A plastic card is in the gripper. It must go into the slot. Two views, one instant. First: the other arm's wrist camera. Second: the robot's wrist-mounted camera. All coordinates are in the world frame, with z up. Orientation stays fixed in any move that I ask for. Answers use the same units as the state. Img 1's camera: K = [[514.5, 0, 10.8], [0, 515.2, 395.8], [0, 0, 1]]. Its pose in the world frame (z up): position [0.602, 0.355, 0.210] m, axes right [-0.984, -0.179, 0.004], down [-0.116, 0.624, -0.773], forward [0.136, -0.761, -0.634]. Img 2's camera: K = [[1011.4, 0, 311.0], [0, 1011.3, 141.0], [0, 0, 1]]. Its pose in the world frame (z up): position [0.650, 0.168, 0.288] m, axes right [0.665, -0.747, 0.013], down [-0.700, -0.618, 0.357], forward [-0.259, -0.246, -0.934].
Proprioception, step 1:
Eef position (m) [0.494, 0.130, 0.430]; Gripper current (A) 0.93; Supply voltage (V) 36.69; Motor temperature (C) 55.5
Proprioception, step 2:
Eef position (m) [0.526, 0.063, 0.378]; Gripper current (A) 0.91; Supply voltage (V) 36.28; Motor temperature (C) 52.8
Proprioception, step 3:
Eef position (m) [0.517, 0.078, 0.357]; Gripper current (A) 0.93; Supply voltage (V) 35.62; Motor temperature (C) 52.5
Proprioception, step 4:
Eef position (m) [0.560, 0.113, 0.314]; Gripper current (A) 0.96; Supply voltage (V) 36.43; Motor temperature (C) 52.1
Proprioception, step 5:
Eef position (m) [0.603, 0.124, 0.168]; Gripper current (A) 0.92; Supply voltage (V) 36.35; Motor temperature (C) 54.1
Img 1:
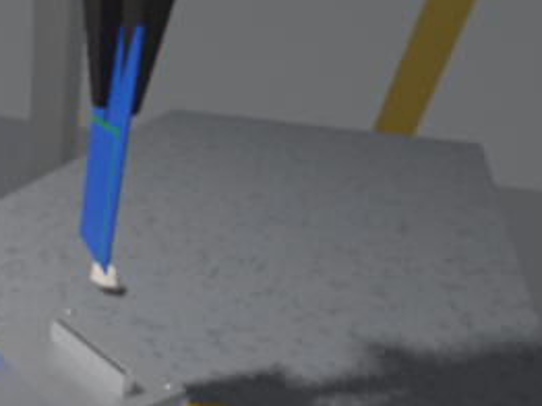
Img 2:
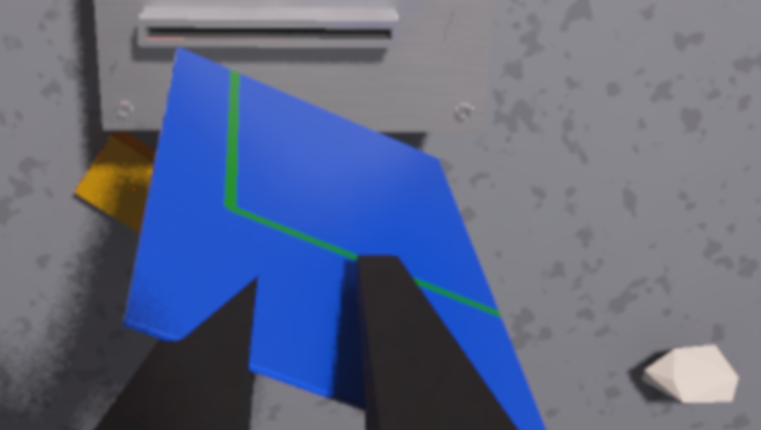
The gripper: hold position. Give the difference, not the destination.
[0.000, 0.000, 0.000]

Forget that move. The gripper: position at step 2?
[0.526, 0.063, 0.378]

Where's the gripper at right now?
[0.603, 0.124, 0.168]
